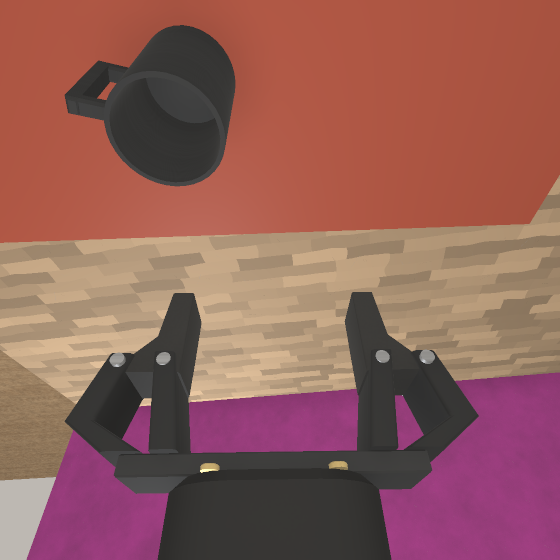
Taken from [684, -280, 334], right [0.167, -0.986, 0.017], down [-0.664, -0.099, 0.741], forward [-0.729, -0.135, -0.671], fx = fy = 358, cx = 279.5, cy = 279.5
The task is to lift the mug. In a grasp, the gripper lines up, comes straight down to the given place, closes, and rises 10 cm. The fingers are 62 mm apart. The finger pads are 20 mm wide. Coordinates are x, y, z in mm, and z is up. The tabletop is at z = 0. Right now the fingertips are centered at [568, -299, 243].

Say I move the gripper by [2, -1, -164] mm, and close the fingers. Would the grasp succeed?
No.

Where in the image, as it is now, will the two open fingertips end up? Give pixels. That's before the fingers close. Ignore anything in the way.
[231, 124] and [317, 125]

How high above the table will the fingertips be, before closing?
78 mm
